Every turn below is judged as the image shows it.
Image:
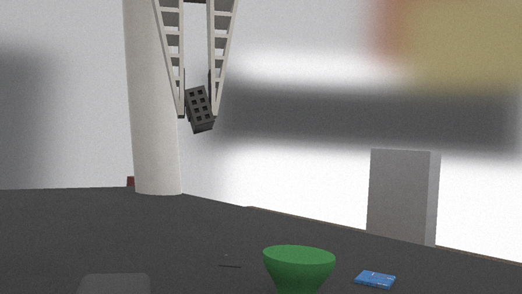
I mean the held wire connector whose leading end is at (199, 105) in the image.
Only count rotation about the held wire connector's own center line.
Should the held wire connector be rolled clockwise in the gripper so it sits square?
yes
